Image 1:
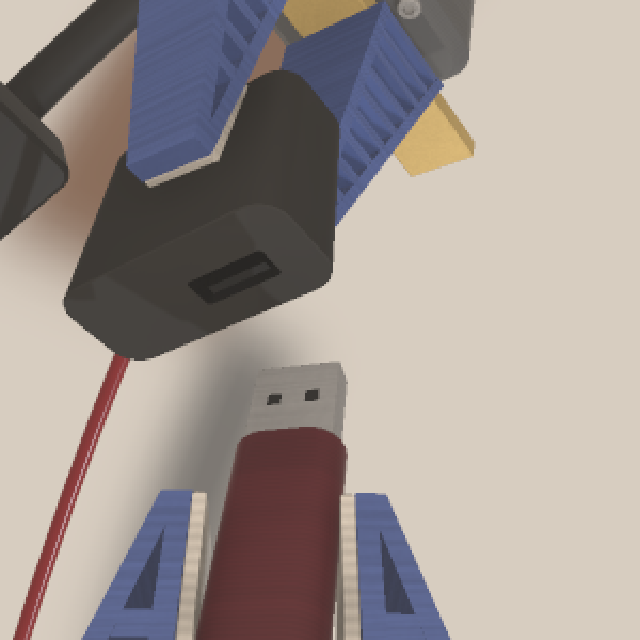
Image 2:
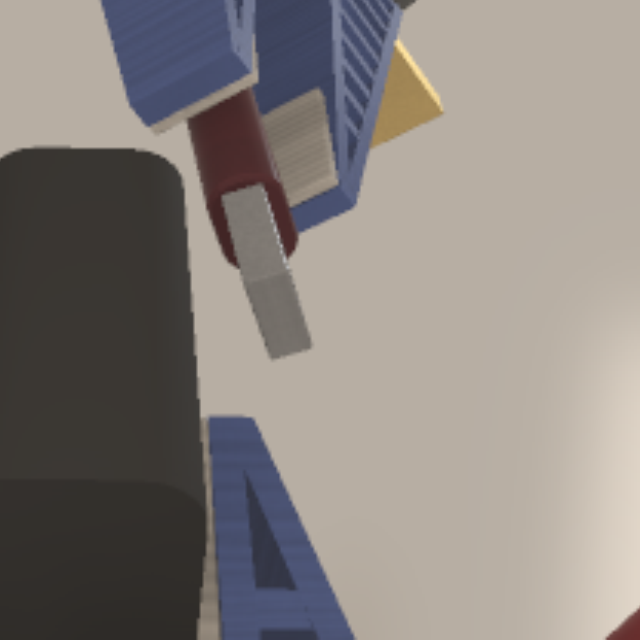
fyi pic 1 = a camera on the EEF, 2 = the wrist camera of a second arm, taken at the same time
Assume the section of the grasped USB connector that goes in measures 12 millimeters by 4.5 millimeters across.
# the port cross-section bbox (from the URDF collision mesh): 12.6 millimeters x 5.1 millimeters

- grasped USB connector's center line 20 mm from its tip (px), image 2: [239, 175]
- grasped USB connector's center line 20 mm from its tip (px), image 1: [283, 505]
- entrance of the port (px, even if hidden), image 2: [92, 350]
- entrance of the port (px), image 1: [233, 278]
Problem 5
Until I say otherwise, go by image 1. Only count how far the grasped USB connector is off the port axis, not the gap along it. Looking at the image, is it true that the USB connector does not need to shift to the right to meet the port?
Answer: Yes
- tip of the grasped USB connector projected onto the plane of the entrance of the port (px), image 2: [283, 345]
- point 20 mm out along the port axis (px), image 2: [95, 200]
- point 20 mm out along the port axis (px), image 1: [210, 410]
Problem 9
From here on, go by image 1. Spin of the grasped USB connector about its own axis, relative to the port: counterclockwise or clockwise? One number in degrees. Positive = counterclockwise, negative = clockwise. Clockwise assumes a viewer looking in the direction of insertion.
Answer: -18
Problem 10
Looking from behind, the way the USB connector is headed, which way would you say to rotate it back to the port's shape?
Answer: Counterclockwise.
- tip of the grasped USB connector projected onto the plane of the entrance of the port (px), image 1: [304, 355]
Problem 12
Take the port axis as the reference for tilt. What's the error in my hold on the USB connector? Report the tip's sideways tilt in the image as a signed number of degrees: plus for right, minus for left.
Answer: 3°
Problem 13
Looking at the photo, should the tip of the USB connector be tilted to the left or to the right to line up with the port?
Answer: To the left.
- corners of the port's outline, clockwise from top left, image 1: [185, 283], [260, 249], [283, 273], [209, 305]
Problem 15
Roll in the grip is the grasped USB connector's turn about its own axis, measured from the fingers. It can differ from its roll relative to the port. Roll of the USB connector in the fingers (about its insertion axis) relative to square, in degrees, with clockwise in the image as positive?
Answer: -18°
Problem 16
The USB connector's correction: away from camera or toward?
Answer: Toward the camera.
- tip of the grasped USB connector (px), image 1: [302, 375]
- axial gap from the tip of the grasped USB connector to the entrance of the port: 3 mm
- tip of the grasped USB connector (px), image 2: [279, 317]
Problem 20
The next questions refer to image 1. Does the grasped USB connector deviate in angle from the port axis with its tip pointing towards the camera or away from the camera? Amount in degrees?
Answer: away, 5°
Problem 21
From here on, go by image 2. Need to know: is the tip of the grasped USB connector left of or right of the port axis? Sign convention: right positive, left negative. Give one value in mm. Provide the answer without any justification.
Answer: 18
